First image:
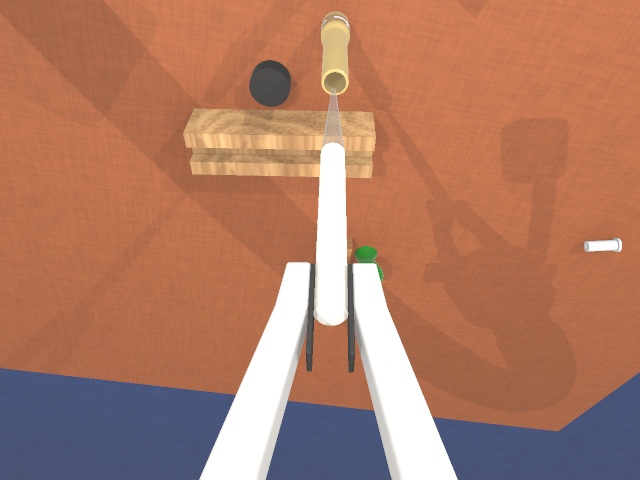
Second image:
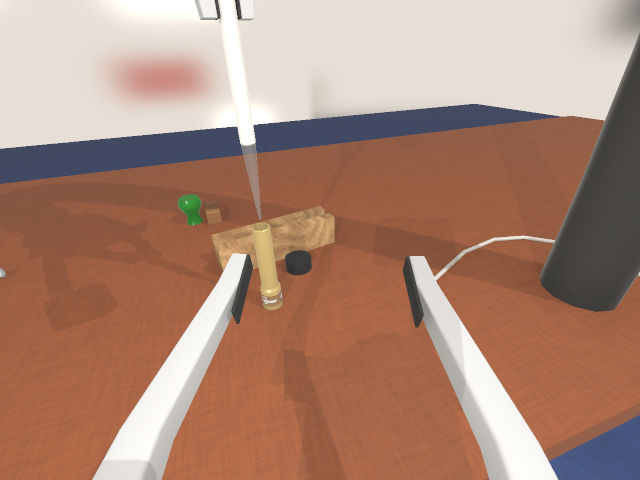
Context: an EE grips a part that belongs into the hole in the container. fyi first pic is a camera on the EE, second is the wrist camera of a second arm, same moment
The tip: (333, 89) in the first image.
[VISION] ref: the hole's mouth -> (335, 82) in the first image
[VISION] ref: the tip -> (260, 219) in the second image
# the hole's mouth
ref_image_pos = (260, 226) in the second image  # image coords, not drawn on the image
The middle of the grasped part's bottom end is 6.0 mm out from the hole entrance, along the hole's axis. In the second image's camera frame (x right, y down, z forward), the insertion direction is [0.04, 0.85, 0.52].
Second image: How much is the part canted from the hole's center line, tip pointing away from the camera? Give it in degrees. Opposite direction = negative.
0

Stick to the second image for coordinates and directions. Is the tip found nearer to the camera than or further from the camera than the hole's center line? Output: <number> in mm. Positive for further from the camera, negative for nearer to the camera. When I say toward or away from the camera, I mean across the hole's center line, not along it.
0.5

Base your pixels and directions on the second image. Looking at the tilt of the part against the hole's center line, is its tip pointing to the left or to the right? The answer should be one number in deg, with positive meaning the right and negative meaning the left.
0
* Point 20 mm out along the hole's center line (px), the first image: (334, 103)
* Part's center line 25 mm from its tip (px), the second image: (255, 186)
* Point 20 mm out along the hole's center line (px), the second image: (256, 201)
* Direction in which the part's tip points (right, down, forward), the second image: [0.04, 0.85, 0.52]
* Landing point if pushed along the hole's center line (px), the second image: (261, 226)
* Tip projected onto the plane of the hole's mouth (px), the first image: (333, 83)
